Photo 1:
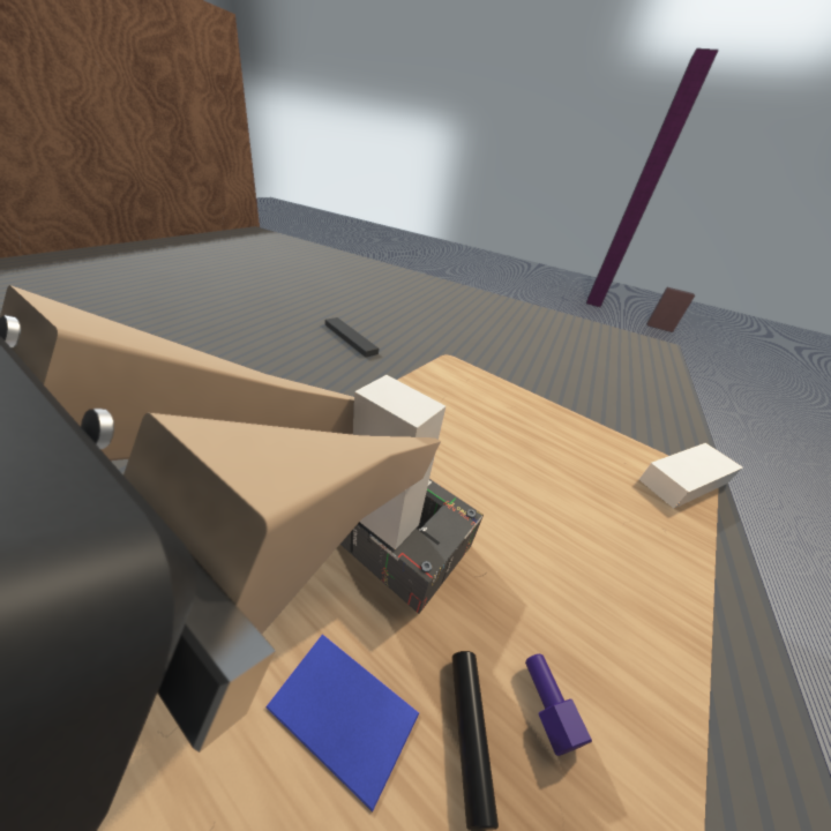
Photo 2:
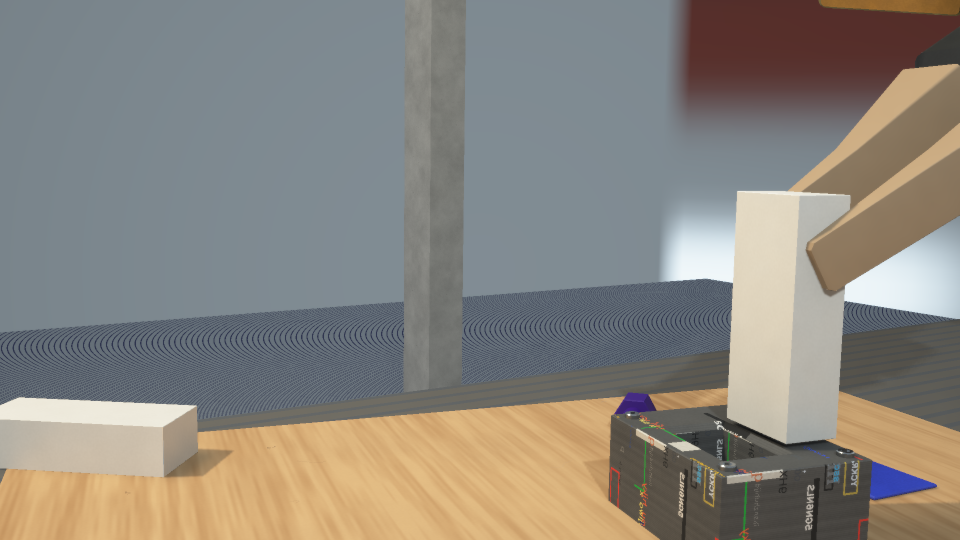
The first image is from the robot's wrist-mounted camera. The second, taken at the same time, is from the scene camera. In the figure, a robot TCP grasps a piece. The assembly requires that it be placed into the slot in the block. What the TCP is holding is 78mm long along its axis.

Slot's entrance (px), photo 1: (408, 498)
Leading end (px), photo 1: (384, 519)
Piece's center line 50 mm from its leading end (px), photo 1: (393, 449)
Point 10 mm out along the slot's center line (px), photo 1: (411, 486)
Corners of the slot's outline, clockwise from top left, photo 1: (374, 493), (398, 473), (442, 503), (420, 527)
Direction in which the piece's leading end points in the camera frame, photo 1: [-0.13, 0.79, 0.60]
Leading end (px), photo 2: (779, 428)
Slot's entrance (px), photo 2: (724, 439)
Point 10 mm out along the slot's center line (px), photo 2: (725, 409)
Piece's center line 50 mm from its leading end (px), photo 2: (787, 278)
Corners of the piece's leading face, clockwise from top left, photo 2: (726, 418), (773, 413), (836, 438), (786, 444)
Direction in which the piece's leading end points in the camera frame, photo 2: [-0.01, 0.99, 0.12]
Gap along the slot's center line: 2 mm
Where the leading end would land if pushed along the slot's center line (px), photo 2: (779, 433)
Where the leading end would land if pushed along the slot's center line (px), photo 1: (384, 521)
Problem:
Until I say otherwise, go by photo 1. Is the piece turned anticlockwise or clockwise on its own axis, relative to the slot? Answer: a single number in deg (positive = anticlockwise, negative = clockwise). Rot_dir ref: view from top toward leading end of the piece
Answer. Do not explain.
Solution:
+1
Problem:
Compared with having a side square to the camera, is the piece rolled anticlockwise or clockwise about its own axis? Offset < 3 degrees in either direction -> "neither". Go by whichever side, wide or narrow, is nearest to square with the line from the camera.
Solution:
Clockwise
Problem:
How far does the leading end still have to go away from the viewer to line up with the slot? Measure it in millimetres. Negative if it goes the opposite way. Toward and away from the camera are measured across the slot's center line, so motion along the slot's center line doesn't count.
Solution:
+18
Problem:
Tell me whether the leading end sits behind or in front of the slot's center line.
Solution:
In front
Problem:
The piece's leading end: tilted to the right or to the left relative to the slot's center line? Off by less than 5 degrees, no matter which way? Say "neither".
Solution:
neither
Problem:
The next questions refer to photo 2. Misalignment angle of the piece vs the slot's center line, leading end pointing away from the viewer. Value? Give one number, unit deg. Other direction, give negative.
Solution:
0
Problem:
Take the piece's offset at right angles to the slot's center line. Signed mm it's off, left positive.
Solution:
-17 mm
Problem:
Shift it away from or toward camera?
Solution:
Toward
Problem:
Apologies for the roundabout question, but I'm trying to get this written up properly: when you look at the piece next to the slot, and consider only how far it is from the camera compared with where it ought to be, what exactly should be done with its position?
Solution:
Move it closer to the camera
